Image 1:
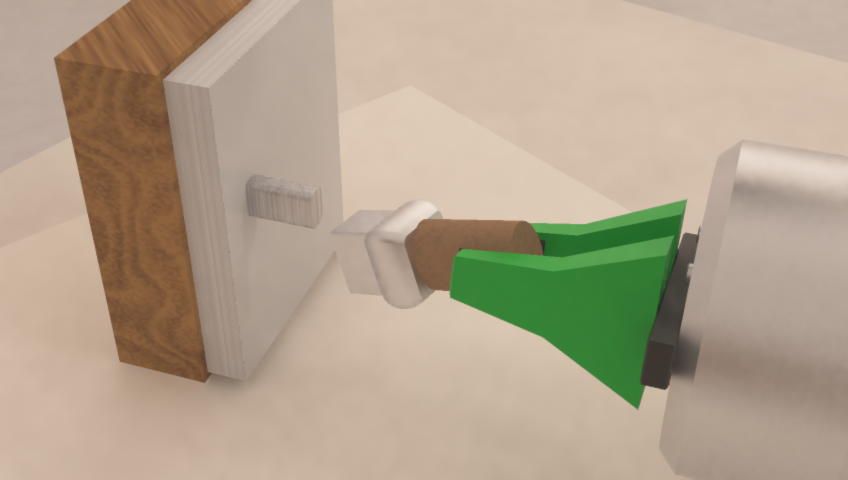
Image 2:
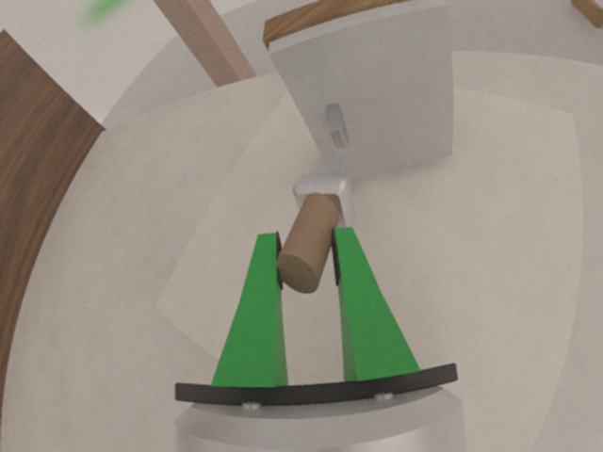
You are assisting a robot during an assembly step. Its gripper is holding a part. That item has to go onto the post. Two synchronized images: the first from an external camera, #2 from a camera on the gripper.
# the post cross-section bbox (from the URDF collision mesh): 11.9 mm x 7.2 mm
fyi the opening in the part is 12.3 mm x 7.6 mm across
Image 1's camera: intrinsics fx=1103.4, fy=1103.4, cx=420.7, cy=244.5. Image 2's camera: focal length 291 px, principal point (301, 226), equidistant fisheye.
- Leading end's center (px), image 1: (355, 251)
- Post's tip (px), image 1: (317, 207)
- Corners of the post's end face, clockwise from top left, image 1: (320, 183), (323, 218), (313, 231), (310, 197)
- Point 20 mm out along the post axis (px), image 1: (383, 221)
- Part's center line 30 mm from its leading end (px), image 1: (439, 255)
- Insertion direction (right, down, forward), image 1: [-0.95, -0.19, 0.26]
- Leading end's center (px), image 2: (335, 174)
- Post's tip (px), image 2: (340, 138)
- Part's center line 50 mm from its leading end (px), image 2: (304, 258)
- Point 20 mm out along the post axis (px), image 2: (346, 171)
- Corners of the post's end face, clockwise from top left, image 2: (328, 132), (344, 127), (350, 145), (336, 149)
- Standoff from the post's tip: 13.8 mm
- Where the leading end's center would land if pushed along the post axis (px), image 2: (332, 153)
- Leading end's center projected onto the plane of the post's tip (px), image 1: (309, 241)
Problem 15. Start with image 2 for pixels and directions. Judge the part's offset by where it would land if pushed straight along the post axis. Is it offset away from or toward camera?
Away
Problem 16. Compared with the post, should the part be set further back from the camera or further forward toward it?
Further forward
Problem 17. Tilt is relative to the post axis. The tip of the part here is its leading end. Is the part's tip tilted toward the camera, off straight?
No.
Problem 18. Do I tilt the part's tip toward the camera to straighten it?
Yes.
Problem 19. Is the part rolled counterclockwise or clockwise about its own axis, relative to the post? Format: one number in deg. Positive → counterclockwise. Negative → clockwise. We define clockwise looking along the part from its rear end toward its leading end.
-4
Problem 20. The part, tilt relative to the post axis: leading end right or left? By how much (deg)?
Right, 17°
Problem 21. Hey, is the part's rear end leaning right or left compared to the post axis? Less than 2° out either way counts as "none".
Left
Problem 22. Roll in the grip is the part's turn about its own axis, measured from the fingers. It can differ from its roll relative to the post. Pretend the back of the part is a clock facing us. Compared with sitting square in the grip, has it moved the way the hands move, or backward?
It has moved backward, 12°.
